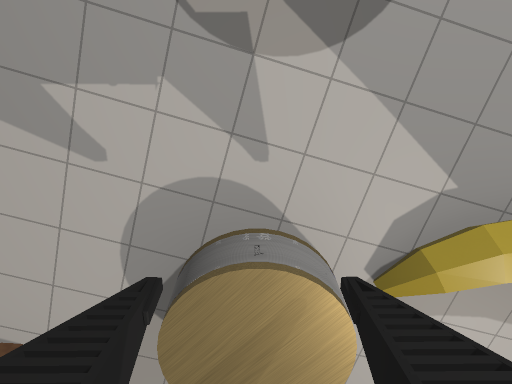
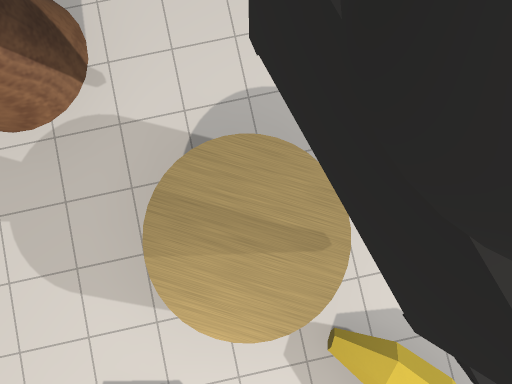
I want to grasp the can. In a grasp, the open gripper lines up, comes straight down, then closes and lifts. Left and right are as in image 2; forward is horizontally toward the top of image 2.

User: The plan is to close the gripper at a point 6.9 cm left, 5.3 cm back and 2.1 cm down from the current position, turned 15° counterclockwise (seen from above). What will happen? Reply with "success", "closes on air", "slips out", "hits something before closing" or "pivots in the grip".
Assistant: slips out
